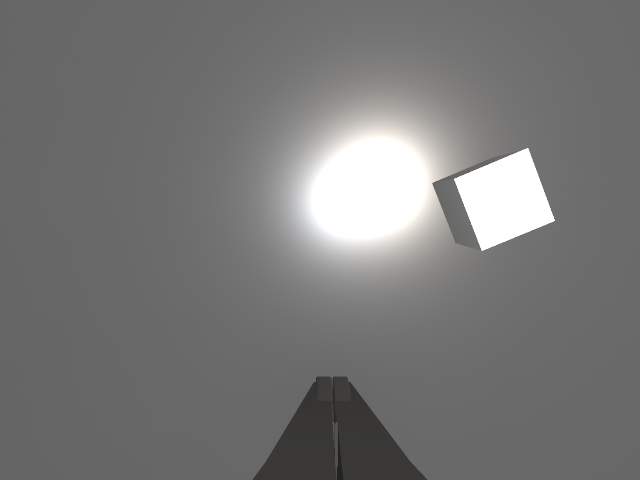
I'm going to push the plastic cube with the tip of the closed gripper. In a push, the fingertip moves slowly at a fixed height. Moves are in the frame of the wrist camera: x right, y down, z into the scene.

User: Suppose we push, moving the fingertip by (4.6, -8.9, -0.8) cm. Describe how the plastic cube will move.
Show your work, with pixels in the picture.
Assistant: The push goes from (331, 399) to (467, 144).
In the picture, it goes mostly up.
The center of mass is at (488, 200). Projected to the push's height, it's at (483, 200).
The push's line passes left of the center of mass.
Pushing up, left of the center of mass, turns it clockwise.
Answer: It slides, and turns clockwise by about 40° (seen from above).
